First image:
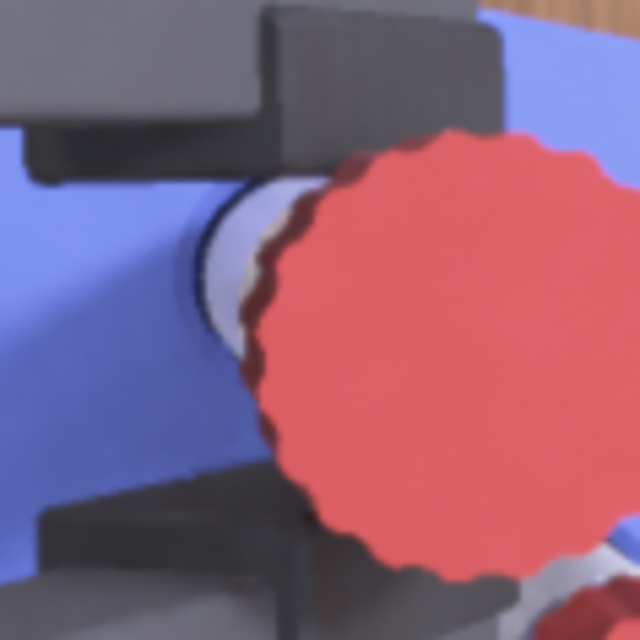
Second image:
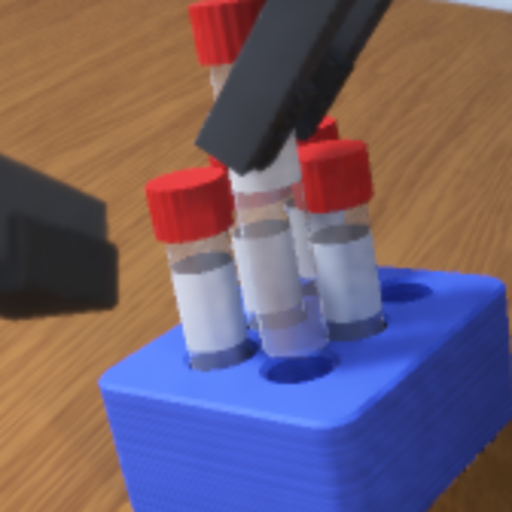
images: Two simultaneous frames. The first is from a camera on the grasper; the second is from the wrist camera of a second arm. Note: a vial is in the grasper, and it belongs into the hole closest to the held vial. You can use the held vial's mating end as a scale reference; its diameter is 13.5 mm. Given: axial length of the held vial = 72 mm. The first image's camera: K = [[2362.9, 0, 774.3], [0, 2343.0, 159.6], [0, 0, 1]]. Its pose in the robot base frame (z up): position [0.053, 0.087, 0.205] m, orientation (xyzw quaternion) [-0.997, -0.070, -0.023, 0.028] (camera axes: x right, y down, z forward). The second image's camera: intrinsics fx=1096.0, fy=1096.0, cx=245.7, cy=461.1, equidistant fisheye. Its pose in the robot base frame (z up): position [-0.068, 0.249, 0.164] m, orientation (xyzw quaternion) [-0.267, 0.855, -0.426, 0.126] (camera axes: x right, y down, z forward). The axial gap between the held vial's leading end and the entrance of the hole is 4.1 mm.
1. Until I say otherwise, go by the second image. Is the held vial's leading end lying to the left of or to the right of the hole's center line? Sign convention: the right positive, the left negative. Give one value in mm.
0.0

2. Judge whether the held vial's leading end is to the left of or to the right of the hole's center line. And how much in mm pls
0.0 mm

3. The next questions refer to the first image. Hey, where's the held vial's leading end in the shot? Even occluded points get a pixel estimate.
(308, 278)

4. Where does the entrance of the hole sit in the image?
(303, 274)

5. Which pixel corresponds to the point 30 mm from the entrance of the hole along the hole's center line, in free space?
(350, 295)

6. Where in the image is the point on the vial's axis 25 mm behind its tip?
(350, 295)

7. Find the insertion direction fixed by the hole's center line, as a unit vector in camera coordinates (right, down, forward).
[-0.28, 0.01, 0.96]

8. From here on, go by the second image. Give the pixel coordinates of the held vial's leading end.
(296, 347)

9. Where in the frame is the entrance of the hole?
(299, 365)

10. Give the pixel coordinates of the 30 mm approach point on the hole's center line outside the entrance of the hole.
(275, 228)

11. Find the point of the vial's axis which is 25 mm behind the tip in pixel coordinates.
(276, 232)

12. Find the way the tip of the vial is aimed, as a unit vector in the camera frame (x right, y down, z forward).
[0.18, 0.86, 0.48]

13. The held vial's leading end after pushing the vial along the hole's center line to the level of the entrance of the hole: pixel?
(299, 365)

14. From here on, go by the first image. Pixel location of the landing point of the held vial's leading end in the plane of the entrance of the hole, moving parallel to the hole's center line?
(303, 275)
